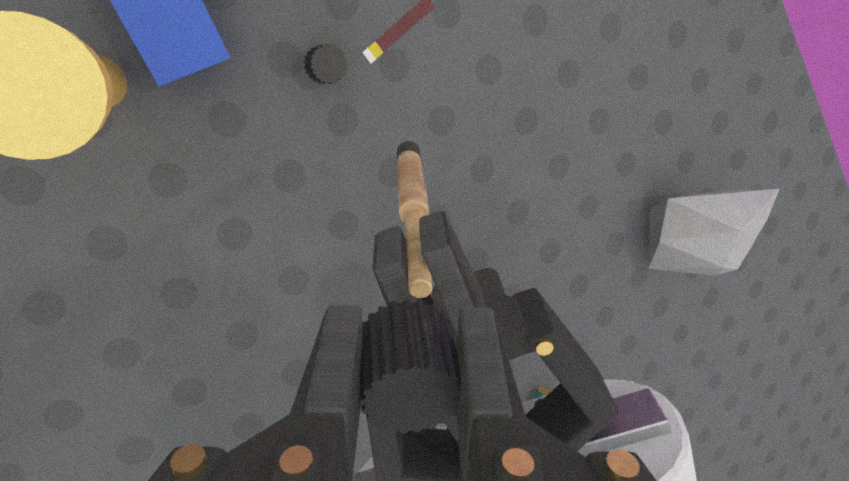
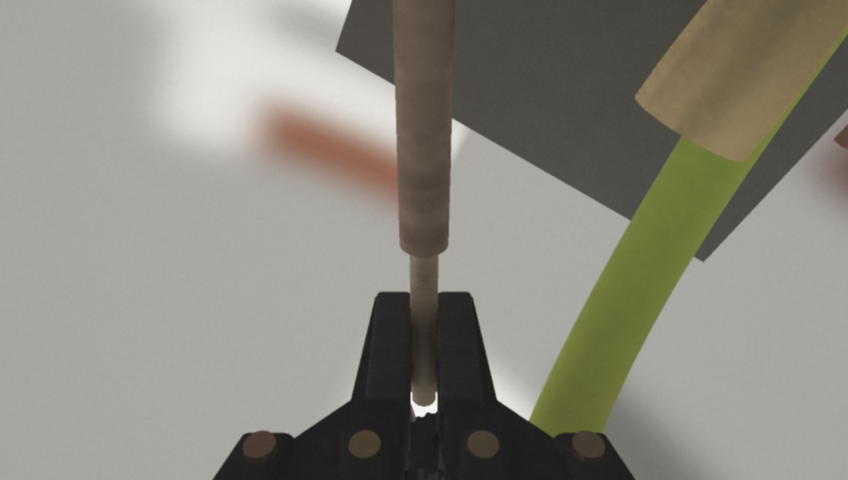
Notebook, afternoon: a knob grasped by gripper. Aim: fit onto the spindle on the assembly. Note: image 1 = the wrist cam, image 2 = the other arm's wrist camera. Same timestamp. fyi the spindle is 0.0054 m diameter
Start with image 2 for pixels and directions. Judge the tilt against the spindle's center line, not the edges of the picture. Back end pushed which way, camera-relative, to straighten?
Away from the camera.
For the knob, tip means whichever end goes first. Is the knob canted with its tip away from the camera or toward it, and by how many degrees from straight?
Tip away from the camera, 7°
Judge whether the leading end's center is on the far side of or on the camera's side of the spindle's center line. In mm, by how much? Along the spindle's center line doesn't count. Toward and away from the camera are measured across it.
camera's side, 1 mm
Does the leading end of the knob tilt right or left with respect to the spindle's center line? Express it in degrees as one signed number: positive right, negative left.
1
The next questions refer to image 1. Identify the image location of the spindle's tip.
(420, 289)
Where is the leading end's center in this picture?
(405, 333)
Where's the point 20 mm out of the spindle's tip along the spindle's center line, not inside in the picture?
(425, 344)
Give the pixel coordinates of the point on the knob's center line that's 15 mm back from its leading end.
(412, 388)
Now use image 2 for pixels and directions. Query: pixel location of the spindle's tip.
(424, 398)
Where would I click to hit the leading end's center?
(444, 440)
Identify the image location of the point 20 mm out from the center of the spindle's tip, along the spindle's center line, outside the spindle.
(424, 455)
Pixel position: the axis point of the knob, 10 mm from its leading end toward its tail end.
(442, 472)
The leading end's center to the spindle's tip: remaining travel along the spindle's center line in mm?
13 mm
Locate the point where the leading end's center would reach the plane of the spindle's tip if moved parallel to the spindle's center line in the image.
(445, 403)
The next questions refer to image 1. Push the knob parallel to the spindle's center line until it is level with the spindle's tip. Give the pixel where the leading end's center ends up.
(404, 299)
